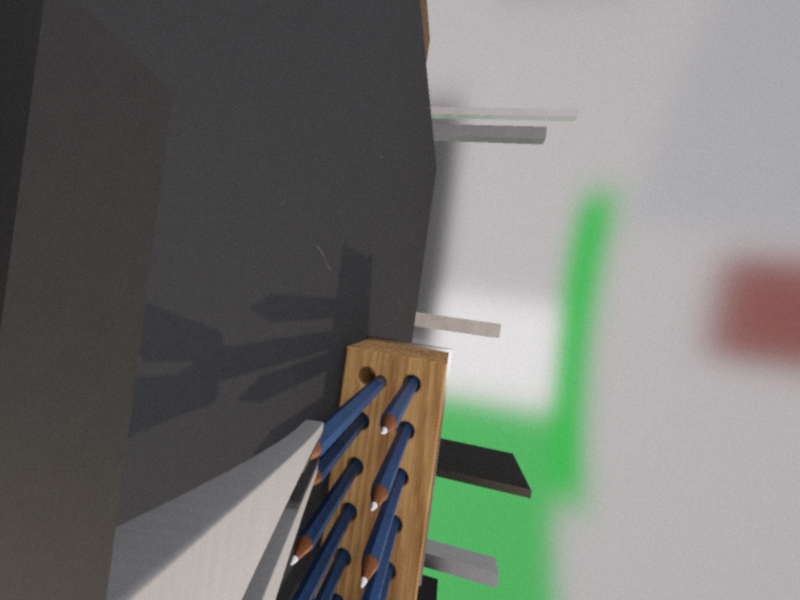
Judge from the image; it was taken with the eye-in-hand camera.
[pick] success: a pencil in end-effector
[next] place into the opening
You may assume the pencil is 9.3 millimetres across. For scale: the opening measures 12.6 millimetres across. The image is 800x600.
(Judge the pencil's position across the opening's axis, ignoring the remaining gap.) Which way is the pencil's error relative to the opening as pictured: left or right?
Right

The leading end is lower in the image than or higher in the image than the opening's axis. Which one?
lower

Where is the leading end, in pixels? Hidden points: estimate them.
[380, 381]

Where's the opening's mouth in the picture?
[366, 375]

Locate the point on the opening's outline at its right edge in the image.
[374, 376]

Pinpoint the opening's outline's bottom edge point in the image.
[366, 384]

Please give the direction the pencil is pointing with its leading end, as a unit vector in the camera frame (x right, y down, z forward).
[0.19, 0.04, 0.98]

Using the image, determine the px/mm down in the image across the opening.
1.4

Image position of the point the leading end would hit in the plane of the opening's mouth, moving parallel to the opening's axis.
[381, 380]

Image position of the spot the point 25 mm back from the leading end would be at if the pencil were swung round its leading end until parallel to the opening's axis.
[371, 390]
